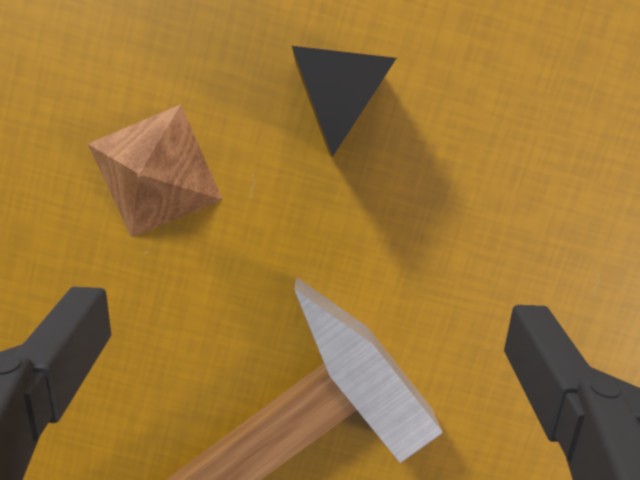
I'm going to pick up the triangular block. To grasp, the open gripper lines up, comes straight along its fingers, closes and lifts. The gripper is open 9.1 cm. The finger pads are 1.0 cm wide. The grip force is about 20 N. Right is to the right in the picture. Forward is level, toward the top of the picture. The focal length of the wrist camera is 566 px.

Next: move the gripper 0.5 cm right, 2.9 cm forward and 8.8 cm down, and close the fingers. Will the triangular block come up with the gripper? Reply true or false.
false

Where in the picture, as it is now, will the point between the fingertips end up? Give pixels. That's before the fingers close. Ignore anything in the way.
(325, 175)

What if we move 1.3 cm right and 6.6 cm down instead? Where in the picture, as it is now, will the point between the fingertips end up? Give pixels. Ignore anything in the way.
(349, 263)

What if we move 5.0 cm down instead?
(311, 274)

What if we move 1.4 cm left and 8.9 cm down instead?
(275, 252)

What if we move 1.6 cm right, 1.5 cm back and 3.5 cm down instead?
(365, 335)

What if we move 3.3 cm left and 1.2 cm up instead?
(149, 337)

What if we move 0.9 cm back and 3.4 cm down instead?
(311, 315)

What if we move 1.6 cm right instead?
(380, 320)
